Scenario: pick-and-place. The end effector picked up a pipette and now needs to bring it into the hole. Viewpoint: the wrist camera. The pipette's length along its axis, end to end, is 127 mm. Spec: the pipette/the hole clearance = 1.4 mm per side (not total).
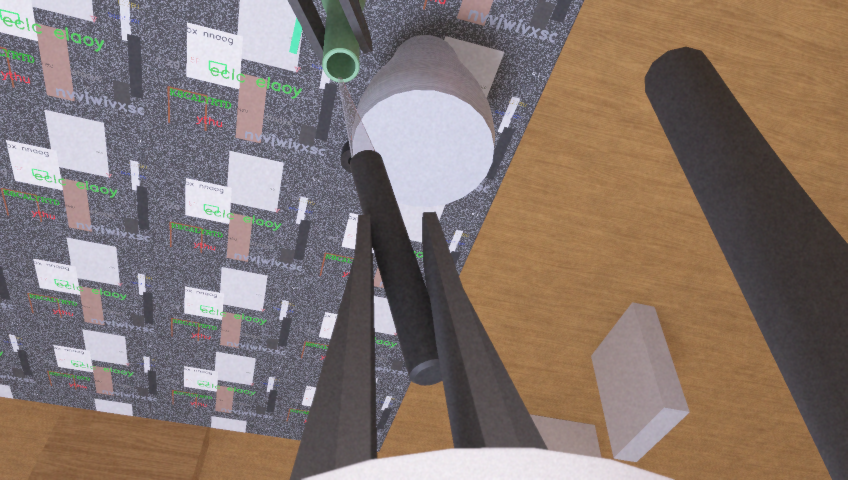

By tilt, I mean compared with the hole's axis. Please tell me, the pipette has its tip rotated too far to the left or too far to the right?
Too far to the left.
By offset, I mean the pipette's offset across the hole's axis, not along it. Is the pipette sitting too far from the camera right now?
No
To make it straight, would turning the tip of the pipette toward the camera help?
No
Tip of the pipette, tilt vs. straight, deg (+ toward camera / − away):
4°
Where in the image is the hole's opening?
(341, 66)
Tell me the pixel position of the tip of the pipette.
(340, 79)
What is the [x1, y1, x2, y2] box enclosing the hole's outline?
[326, 52, 355, 79]
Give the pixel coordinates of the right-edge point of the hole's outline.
(355, 67)
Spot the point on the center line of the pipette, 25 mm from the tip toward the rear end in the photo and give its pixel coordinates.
(352, 118)
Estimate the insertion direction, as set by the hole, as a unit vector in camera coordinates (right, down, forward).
[-0.08, -0.67, 0.74]
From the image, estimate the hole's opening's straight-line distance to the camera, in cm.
24.9 cm
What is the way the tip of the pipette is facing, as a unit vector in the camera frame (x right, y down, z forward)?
[-0.26, -0.71, 0.66]
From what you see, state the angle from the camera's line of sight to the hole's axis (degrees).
26
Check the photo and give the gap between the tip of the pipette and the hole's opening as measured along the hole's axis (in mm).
14.0
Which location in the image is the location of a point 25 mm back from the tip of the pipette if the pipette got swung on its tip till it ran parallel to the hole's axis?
(338, 114)
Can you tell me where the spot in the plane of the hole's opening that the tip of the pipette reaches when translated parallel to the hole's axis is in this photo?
(340, 61)
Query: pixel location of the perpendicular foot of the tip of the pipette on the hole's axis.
(340, 83)
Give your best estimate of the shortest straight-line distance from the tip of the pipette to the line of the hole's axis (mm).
1.7
